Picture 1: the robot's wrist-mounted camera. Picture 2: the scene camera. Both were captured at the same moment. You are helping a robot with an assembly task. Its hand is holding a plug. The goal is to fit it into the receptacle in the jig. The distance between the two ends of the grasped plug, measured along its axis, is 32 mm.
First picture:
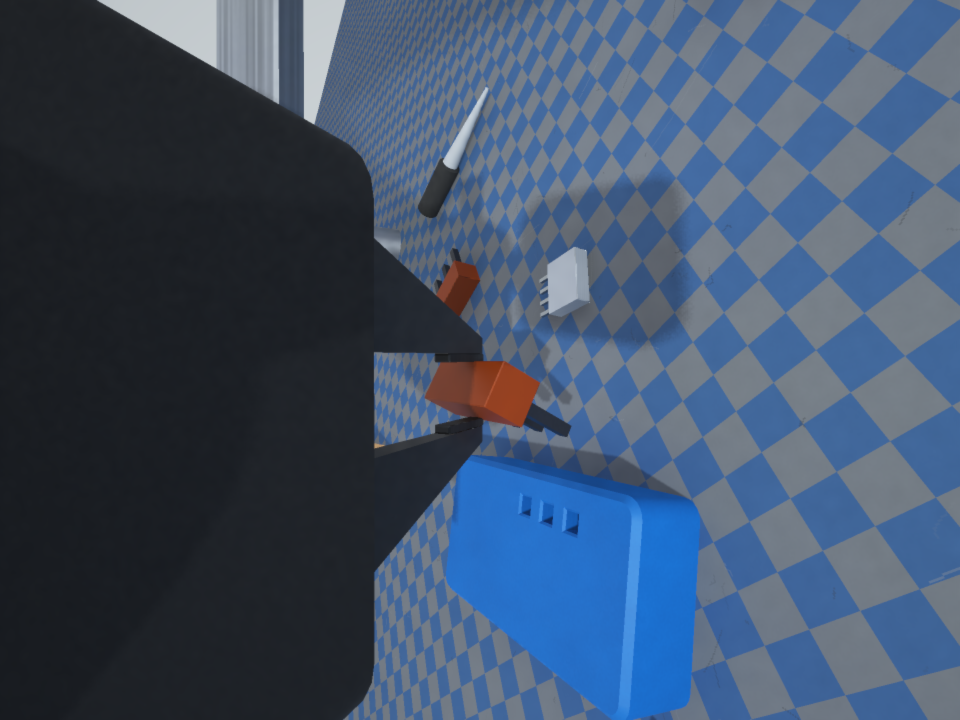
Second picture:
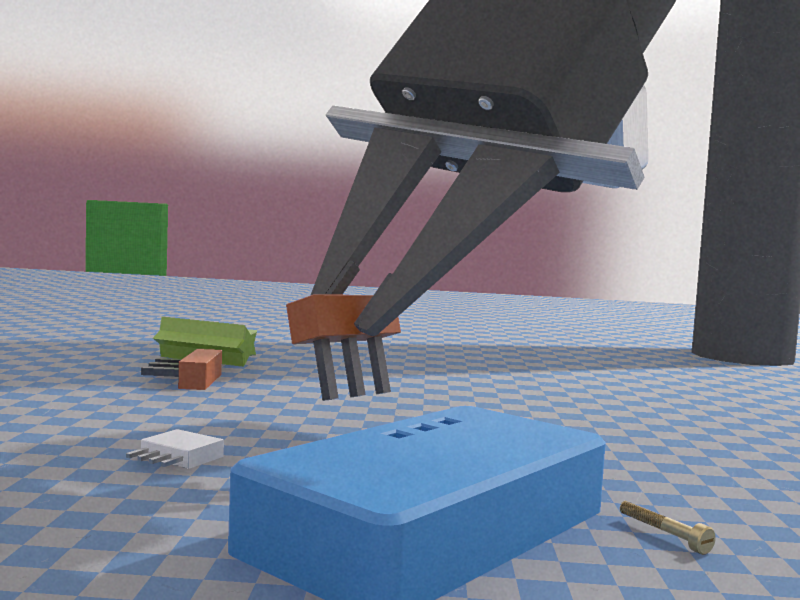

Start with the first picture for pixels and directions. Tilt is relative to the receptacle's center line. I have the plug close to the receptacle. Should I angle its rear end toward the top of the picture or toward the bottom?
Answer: Bottom
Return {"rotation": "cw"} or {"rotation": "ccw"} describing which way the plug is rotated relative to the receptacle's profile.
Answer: {"rotation": "cw"}
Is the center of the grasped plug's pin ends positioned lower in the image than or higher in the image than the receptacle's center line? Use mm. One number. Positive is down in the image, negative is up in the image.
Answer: -26
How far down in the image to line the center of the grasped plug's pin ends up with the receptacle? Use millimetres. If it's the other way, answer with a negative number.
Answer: 26
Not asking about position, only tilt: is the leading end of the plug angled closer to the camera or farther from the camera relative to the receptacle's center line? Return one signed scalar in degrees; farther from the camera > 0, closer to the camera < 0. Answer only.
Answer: 5
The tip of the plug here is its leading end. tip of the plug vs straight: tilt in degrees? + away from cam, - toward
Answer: +5°
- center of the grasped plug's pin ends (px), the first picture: [540, 426]
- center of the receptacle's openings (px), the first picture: [546, 513]
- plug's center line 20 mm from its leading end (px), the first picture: [491, 398]
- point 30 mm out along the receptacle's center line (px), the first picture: [459, 512]
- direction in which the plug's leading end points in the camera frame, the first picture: [0.77, 0.46, 0.44]
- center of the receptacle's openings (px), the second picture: [423, 427]
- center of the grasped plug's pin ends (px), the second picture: [357, 396]
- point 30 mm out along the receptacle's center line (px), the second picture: [428, 327]
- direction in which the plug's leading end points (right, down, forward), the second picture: [0.17, 0.97, -0.16]
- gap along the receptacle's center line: 5 mm
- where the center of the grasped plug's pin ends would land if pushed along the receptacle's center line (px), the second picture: [357, 410]
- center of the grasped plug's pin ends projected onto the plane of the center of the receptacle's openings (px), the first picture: [552, 427]
